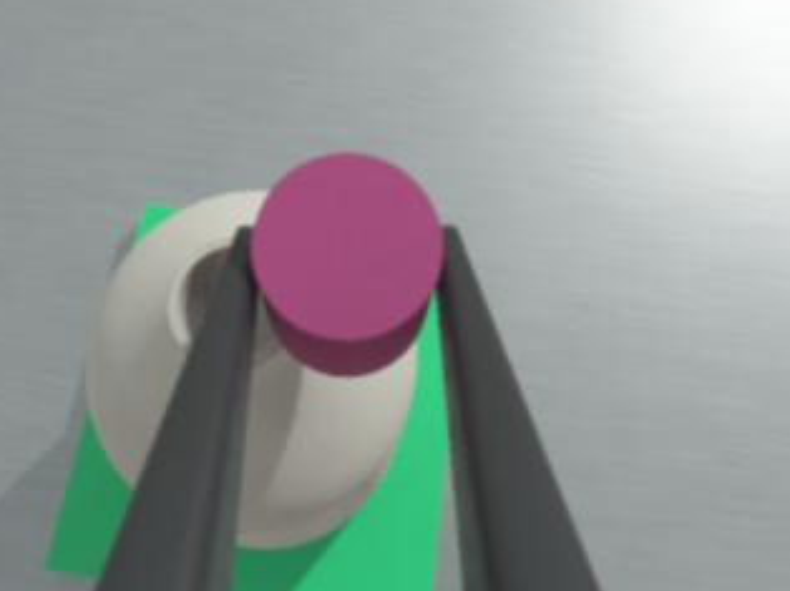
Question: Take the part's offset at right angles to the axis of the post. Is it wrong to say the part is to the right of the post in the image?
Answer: No

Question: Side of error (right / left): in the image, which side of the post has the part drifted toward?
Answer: Right

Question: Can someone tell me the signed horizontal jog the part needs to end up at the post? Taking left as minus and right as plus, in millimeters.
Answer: -17.6 mm

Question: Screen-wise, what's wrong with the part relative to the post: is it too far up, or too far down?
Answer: It's too far up on the screen.

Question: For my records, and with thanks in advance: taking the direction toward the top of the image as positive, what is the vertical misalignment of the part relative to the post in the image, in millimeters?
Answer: +1.2 mm

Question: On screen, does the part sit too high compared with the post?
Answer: Yes
